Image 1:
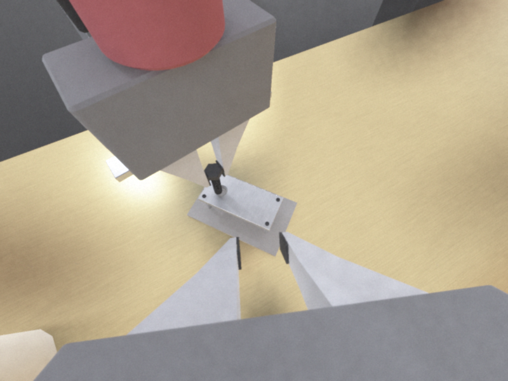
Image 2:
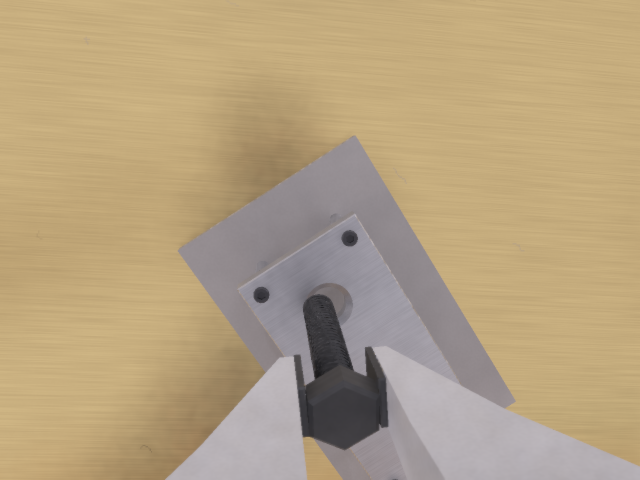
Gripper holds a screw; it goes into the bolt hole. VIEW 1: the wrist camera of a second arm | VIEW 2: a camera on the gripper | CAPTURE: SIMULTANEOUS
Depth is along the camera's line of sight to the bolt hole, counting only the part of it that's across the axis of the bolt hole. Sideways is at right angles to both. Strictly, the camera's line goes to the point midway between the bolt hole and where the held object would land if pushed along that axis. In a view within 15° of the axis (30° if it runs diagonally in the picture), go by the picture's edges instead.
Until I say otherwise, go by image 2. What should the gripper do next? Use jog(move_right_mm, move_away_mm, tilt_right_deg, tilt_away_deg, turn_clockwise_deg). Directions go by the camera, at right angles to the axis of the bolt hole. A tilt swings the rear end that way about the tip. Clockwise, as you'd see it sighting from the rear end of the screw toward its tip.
jog(3.4, 1.3, 1, -6, 0)
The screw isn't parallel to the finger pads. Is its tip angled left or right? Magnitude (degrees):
0°
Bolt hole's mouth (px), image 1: (221, 190)
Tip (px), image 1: (218, 191)
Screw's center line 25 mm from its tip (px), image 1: (216, 182)
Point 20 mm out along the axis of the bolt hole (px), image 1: (218, 182)
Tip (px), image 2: (318, 307)
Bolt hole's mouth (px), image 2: (328, 306)
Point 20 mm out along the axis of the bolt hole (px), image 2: (336, 328)
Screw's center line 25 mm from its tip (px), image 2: (327, 347)
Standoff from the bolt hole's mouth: 2 mm
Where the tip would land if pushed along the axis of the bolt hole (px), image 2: (317, 305)
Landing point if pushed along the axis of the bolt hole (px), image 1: (218, 191)
